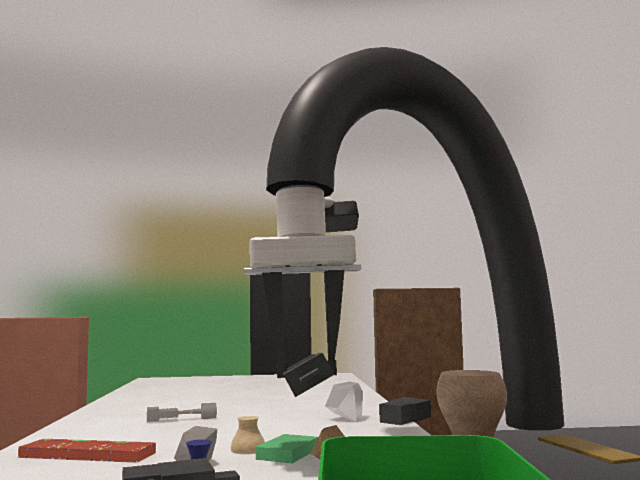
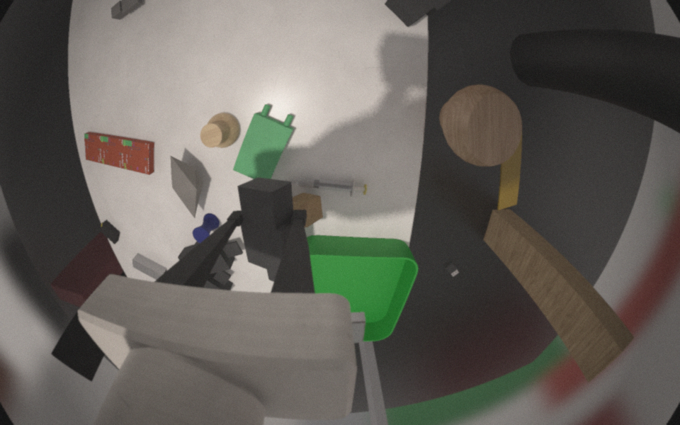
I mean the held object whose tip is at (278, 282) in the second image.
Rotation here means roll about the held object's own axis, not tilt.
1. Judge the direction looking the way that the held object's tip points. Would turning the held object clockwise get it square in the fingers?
no
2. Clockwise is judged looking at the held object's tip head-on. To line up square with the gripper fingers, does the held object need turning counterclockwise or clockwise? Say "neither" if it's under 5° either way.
clockwise
